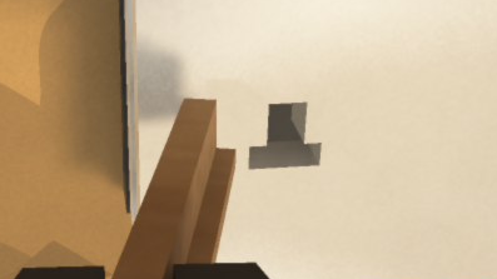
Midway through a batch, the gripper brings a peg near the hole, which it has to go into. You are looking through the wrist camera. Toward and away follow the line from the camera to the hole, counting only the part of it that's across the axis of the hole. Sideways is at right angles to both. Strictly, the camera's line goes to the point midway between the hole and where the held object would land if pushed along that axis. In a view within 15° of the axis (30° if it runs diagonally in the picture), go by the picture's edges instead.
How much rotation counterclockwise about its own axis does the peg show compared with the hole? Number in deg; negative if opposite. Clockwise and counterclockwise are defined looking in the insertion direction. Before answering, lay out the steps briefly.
Across its tip, its midline runs from (170, 128) to (231, 131)
Matched to the hole, that would run from (170, 128) to (231, 132)
So it's rolled about 1° counterclockwise
So: +1

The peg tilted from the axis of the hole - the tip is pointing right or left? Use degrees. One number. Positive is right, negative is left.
+13

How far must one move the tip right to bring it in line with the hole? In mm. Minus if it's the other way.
+9.2

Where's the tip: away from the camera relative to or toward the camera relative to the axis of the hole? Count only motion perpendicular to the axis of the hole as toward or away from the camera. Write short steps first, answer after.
Tip at (200, 130), hole at (286, 135)
Gap along the axis ≈ 7.8 mm
Pushed straight in, it lands at (191, 100)
Its miss has a component of 68.0 px toward the camera
Scale that way ≈ 6.94 px/mm
Offset = 68.0 / 6.94 = 9.8 mm
So: Toward

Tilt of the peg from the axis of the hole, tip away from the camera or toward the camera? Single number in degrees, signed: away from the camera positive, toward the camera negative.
+10

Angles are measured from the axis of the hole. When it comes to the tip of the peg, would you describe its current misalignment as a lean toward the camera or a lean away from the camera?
Away

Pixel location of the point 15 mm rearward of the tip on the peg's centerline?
(181, 190)

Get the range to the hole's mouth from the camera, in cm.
10.9 cm

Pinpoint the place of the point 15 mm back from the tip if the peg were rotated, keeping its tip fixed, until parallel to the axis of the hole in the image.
(223, 201)
